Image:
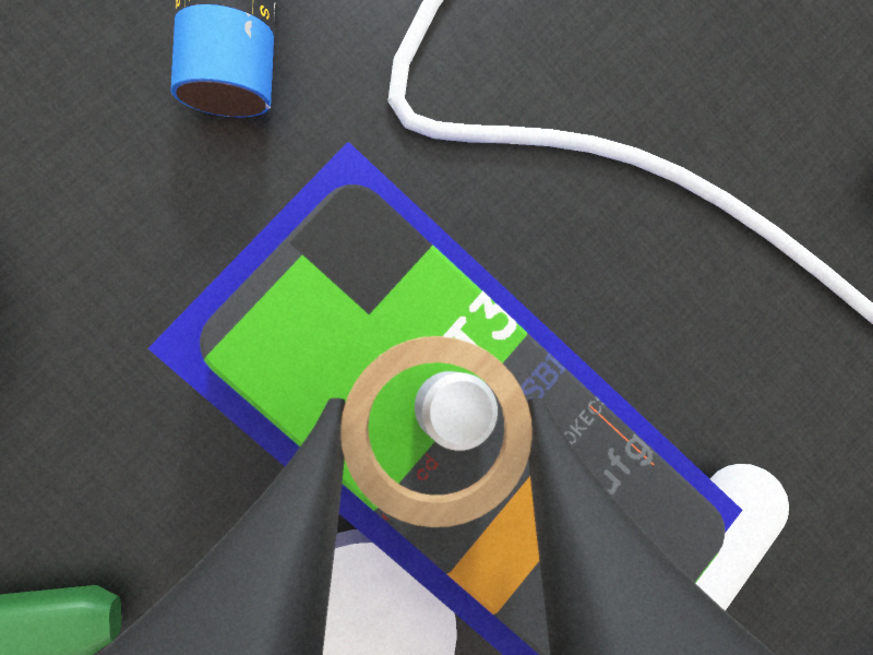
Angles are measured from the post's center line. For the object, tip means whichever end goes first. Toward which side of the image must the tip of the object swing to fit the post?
Left
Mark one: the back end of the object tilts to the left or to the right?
left
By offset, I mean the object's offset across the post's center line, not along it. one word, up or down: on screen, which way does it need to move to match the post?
up
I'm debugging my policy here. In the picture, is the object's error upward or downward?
Downward
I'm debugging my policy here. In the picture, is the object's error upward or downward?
Downward
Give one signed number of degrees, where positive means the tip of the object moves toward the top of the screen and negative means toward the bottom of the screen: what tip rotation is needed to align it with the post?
-5
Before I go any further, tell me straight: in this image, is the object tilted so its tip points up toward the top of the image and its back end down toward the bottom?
Yes
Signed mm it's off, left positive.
5.2 mm
